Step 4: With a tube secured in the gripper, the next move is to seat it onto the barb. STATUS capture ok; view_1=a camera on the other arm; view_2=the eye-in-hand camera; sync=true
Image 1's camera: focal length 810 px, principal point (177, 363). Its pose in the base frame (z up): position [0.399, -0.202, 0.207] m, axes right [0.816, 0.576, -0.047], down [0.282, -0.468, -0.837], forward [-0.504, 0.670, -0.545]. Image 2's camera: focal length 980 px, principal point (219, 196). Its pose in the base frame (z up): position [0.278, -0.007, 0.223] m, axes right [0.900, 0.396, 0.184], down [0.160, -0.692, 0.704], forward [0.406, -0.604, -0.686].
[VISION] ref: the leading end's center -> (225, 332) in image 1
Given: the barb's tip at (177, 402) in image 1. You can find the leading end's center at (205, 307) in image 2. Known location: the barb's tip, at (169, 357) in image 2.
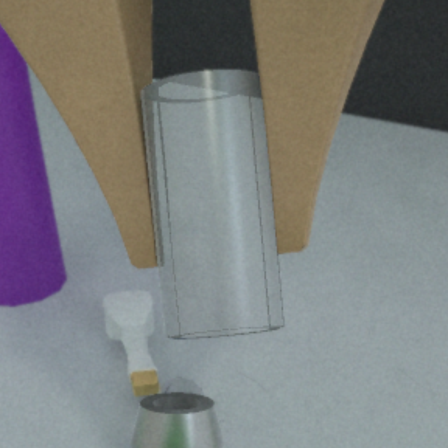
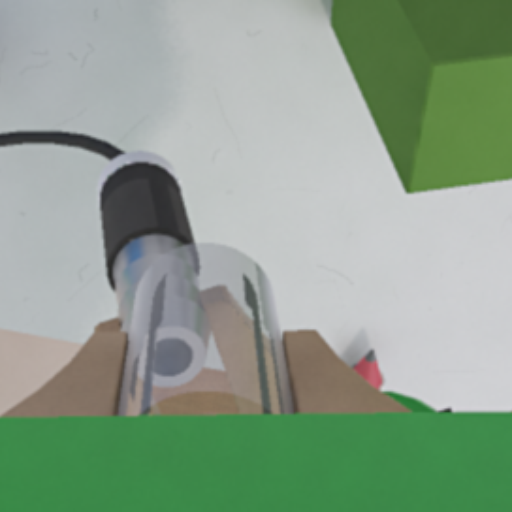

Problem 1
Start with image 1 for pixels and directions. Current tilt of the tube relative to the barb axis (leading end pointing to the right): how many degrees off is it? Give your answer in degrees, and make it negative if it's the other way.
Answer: 6
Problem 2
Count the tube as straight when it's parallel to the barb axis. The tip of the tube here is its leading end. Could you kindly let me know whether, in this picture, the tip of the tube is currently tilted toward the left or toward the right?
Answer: The tip is tilted toward the right.
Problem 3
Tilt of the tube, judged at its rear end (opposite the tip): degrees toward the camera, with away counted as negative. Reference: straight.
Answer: -9°
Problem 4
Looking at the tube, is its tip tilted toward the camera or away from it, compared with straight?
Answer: toward
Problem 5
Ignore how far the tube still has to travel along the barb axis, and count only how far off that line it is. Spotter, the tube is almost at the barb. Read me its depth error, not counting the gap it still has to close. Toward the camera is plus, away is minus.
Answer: -12.9 mm
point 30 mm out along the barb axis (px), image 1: (177, 206)
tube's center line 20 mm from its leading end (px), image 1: (214, 212)
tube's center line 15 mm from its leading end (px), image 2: (205, 358)
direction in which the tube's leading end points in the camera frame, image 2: [-0.02, -0.33, 0.94]
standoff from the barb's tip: 8.5 mm
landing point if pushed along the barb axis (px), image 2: (197, 276)
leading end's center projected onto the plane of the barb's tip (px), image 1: (224, 381)
